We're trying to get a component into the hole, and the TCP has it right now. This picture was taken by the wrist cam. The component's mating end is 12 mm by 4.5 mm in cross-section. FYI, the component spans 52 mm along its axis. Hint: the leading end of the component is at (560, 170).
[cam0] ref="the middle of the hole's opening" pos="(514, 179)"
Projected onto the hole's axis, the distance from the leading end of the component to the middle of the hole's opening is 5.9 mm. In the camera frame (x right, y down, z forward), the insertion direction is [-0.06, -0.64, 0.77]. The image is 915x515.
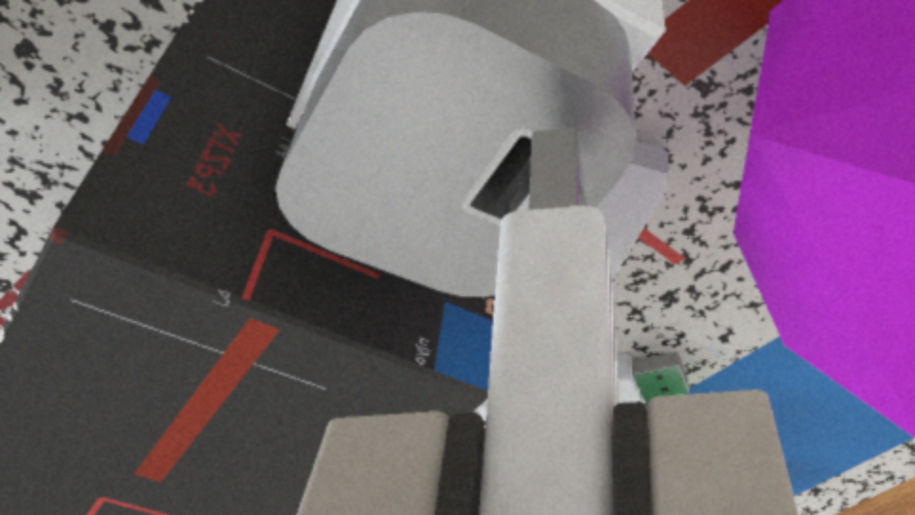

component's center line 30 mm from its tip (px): (558, 433)
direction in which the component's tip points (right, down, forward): [-0.07, -0.67, 0.74]
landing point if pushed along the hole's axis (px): (562, 134)
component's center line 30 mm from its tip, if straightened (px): (551, 424)
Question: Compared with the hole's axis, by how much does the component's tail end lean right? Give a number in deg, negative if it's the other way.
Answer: 1
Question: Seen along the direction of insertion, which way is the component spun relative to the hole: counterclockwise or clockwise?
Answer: It's spun counterclockwise.
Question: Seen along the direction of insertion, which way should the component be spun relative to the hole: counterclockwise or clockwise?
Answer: It should be spun clockwise.
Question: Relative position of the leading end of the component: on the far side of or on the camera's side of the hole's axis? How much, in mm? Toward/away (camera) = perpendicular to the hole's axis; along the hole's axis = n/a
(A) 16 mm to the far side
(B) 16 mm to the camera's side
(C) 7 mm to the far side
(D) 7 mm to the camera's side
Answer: D
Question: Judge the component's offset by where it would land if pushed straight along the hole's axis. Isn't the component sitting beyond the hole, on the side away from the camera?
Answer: No
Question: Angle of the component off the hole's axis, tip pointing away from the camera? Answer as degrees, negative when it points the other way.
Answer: -3
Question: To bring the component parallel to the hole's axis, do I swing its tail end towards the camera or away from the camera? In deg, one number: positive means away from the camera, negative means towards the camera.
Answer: -3
